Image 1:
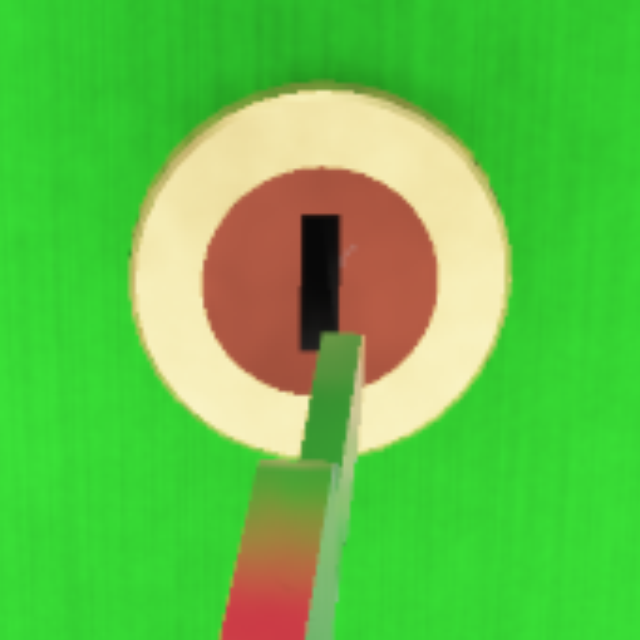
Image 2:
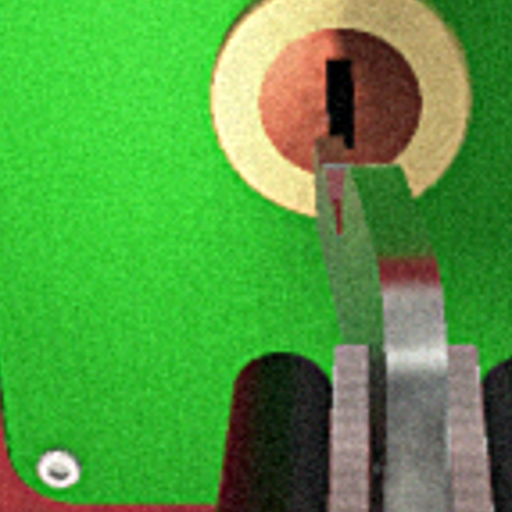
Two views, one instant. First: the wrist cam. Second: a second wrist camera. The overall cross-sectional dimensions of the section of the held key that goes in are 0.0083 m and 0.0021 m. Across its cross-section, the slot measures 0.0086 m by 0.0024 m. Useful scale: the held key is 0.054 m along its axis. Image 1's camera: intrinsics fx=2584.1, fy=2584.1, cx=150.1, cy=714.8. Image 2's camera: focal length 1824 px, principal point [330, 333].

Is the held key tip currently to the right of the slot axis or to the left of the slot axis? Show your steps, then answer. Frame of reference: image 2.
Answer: Tip at [326, 165], slot at [340, 104]
Gap along the axis ≈ 14.8 mm
Pushed straight in, it lands at [330, 94]
Its miss has a component of 9.8 px to the left
Scale that way ≈ 11.48 px/mm
Offset = 9.8 / 11.48 = 0.9 mm
Answer: left
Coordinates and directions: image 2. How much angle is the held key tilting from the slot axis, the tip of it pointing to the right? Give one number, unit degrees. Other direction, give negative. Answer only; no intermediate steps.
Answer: -6
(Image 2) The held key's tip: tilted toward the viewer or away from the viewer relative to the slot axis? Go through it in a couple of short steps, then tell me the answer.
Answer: If it were straight, the held key would be seen about 25° from end-on
It's seen about 20° from end-on
Its rear end leans 25 - 20 = 5° toward the viewer, so its tip points away from the viewer
Answer: away
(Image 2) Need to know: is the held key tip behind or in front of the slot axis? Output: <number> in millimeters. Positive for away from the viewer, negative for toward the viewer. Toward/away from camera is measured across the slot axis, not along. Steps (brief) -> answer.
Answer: Image 2: tip at [326, 165], slot at [340, 104]
Image 1: tip at [343, 381], slot at [319, 283]
Let g be the gap along the axis, d the offset away from image 2's camera, and s the offset to the right in image 2
s ≈ -0.9 mm
In image 2 it looks 4.9 mm out along the axis: 0.39 g + 0.92 d + 0.01 s = 4.9
In image 1 it looks 5.4 mm out along the axis: 0.3 g - 0.94 d - 0.18 s = 5.4
Solving: g = 14.7 mm, d = -0.9 mm
Answer: -0.9
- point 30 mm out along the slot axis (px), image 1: [341, 464]
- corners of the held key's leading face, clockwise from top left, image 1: [325, 359], [363, 361], [362, 402], [323, 400]
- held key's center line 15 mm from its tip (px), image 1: [323, 506]
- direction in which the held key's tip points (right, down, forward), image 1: [0.13, -0.53, 0.84]
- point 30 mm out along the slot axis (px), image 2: [333, 264]
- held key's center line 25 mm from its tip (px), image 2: [359, 287]
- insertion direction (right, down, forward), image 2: [0.02, -0.50, 0.87]
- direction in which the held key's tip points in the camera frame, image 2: [-0.09, -0.41, 0.91]
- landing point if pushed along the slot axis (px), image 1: [332, 299]
